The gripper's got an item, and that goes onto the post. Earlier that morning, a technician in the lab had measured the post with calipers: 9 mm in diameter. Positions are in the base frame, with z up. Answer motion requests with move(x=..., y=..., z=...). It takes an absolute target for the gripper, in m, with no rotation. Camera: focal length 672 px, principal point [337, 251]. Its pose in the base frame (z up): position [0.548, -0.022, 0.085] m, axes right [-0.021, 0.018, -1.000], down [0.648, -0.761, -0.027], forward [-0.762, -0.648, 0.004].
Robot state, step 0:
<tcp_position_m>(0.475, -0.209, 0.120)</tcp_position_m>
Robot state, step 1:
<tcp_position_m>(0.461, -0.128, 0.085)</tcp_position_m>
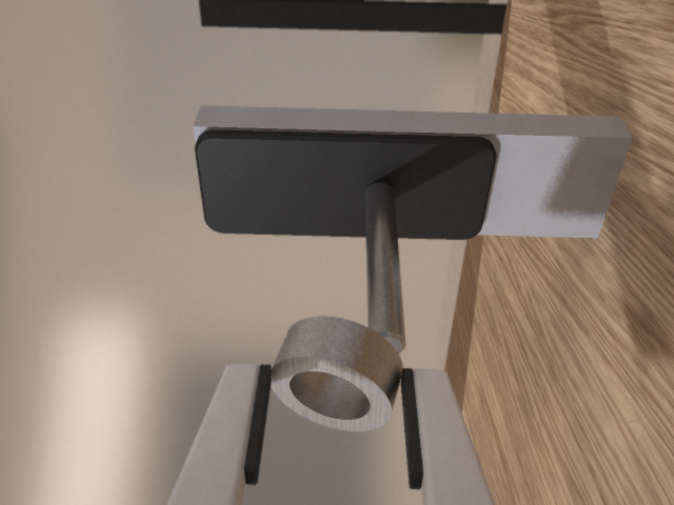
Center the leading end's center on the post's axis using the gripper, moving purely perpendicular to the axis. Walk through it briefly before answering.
Now at (0.461, -0.128, 0.085)
Move by (0.000, -0.013, -0.010)
x: 0.461 + 0.000 = 0.461
y: -0.128 - 0.013 = -0.141
z: 0.085 - 0.010 = 0.075
=> move(x=0.461, y=-0.141, z=0.075)
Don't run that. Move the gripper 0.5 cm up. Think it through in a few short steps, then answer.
Now at (0.461, -0.128, 0.085)
Move by (0.000, 0.000, 0.005)
x: 0.461 + 0.000 = 0.461
y: -0.128 + 0.000 = -0.128
z: 0.085 + 0.005 = 0.090
=> move(x=0.461, y=-0.128, z=0.090)
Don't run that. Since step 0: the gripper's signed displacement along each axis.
(-0.014, 0.081, -0.035)
